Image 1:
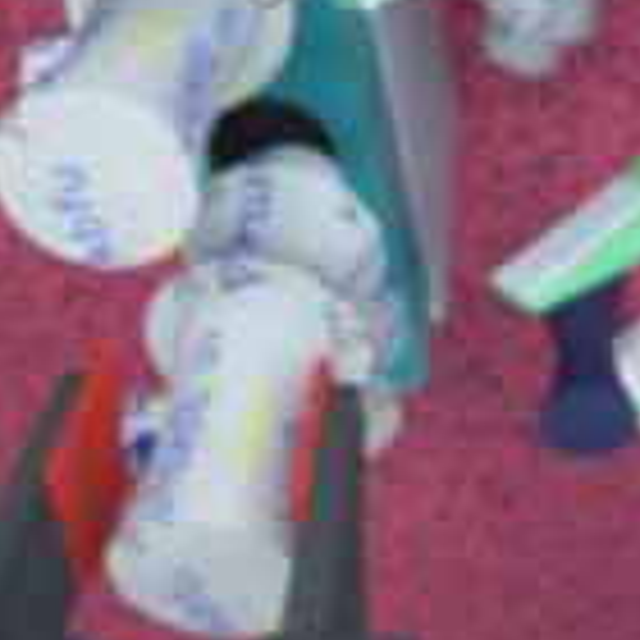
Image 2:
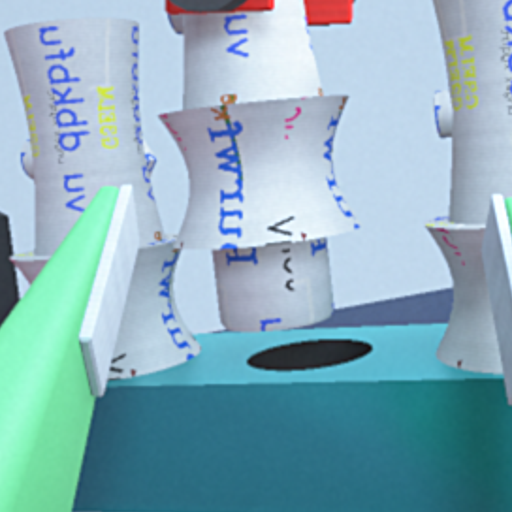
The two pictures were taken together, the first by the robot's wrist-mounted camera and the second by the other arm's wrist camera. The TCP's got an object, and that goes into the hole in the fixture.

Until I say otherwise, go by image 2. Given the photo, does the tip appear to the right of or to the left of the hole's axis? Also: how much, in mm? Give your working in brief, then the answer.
Tip at (277, 319), hole at (309, 353)
Gap along the axis ≈ 8.4 mm
Pushed straight in, it lands at (282, 361)
Its miss has a component of 27.9 px to the left
Scale that way ≈ 5.04 px/mm
Offset = 27.9 / 5.04 = 5.5 mm
Final answer: Left, 5.5 mm
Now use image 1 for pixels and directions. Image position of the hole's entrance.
(270, 154)
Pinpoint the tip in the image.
(294, 193)
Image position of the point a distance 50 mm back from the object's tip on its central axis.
(249, 384)
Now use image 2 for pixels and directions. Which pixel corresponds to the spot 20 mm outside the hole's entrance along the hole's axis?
(299, 255)
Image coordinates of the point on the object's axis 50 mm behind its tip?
(249, 62)
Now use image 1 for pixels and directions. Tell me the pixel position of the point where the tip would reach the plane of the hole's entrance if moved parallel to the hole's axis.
(300, 168)
